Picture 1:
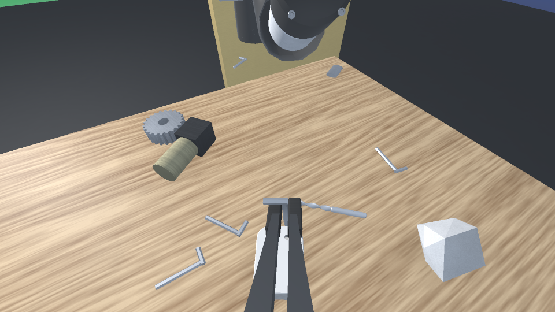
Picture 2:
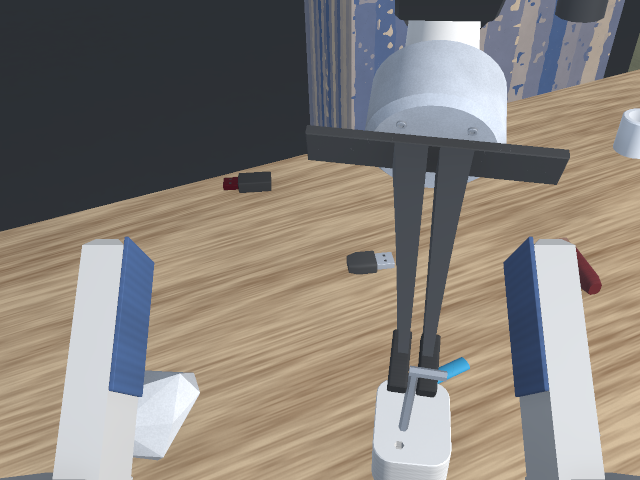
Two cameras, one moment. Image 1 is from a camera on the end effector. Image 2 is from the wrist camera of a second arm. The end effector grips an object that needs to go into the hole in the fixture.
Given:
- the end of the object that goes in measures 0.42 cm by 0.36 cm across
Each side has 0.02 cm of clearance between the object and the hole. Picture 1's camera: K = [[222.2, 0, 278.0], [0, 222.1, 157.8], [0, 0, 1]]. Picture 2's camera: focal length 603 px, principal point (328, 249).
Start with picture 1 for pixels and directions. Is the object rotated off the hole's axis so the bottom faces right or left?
Right
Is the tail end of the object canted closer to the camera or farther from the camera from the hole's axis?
Closer
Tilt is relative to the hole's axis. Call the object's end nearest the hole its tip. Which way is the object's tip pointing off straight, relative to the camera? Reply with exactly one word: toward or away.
away
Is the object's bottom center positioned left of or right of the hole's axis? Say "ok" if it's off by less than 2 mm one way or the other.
ok
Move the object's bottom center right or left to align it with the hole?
Right
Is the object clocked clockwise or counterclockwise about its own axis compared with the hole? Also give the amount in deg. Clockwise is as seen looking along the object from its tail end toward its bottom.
Can't tell exactly from this view: probably between 7 deg clockwise and 22 deg counterclockwise. A closer look or another angle would help.
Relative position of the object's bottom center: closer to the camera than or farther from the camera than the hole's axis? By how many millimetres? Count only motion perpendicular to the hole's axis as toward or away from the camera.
Farther, 3 mm
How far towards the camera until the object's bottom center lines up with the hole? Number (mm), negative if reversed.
3
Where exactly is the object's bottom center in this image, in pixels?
(286, 224)
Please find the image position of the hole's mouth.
(287, 237)
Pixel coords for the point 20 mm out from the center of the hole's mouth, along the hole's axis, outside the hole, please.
(288, 226)
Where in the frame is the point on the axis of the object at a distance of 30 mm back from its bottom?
(285, 206)
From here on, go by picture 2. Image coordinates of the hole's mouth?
(399, 445)
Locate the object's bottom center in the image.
(403, 428)
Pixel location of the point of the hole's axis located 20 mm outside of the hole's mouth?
(401, 419)
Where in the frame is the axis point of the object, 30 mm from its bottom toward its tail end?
(412, 382)
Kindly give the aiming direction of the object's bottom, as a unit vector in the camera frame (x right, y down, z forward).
[-0.05, 0.80, 0.60]
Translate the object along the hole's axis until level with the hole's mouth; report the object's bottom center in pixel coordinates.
(400, 450)
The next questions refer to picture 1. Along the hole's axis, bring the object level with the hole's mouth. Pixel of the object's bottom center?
(286, 233)
